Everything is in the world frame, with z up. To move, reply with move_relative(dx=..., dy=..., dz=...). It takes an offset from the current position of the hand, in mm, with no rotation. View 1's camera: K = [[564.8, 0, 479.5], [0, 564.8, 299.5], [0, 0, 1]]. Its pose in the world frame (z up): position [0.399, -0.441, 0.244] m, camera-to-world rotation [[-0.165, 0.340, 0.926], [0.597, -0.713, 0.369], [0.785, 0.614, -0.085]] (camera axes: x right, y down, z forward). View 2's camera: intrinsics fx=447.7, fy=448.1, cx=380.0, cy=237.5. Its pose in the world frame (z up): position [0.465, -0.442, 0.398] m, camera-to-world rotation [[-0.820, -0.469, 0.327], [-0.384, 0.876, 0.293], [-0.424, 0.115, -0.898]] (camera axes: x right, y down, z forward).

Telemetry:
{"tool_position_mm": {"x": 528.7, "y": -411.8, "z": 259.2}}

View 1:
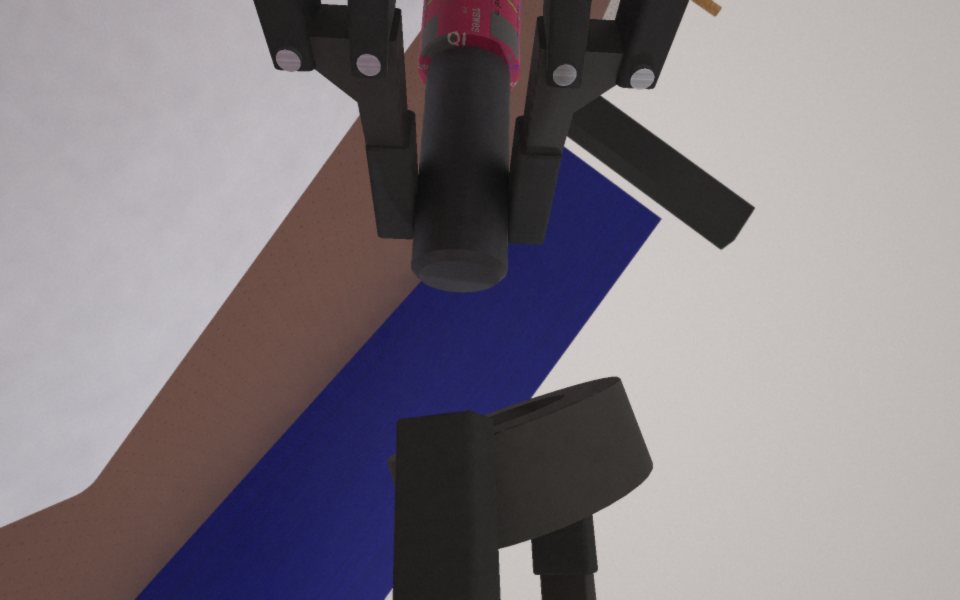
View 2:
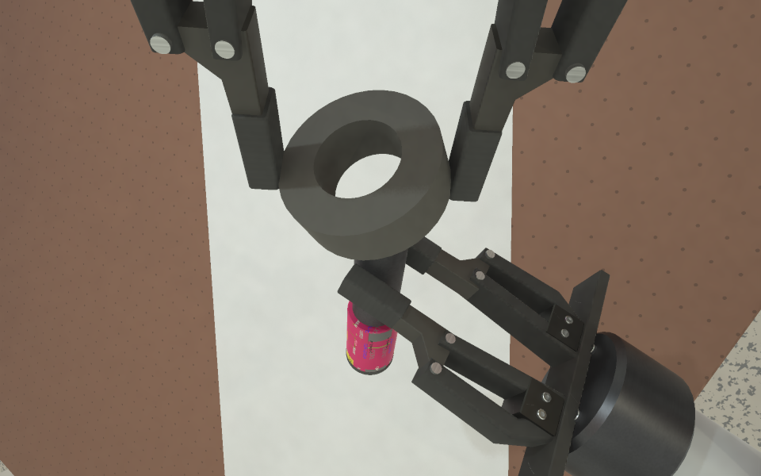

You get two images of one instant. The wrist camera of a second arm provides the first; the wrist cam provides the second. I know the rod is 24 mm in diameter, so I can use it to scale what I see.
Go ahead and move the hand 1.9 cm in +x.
move_relative(dx=19.0, dy=0.0, dz=0.0)
